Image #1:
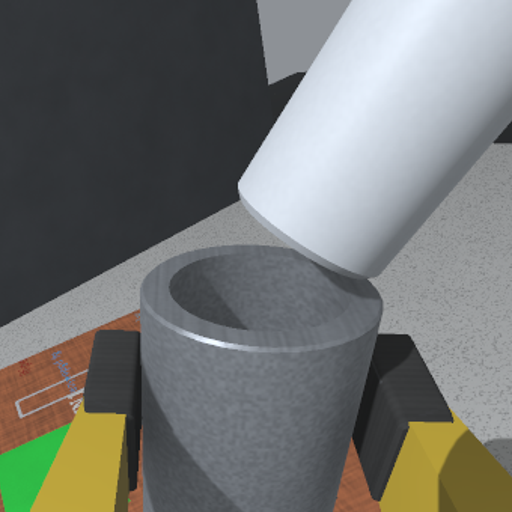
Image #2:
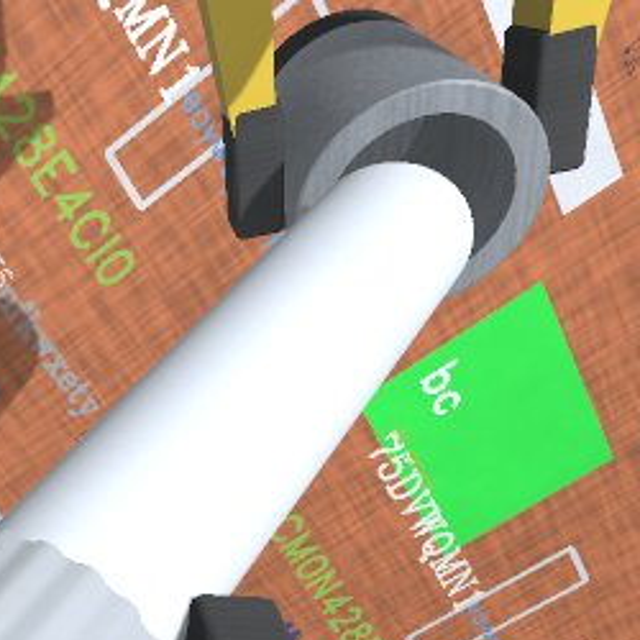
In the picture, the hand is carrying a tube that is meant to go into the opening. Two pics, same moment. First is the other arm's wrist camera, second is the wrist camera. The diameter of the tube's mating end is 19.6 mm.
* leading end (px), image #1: (303, 233)
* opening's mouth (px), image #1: (257, 287)
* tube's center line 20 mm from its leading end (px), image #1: (426, 65)
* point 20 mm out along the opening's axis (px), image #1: (276, 114)
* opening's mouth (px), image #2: (417, 205)
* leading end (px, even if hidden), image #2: (386, 239)
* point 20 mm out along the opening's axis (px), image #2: (461, 258)
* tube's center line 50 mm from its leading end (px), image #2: (222, 431)
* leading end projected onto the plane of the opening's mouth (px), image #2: (374, 222)
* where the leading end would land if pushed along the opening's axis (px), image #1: (295, 283)

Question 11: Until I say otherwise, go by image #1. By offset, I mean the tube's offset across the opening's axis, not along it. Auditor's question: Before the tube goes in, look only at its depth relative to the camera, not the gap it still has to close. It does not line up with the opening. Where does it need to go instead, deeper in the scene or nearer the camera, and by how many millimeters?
Nearer the camera, 2 mm

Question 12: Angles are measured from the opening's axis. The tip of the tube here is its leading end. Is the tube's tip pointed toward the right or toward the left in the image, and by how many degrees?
Toward the left, 28°

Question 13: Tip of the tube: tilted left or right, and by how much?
Left by 28°

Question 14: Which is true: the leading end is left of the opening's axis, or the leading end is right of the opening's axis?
right
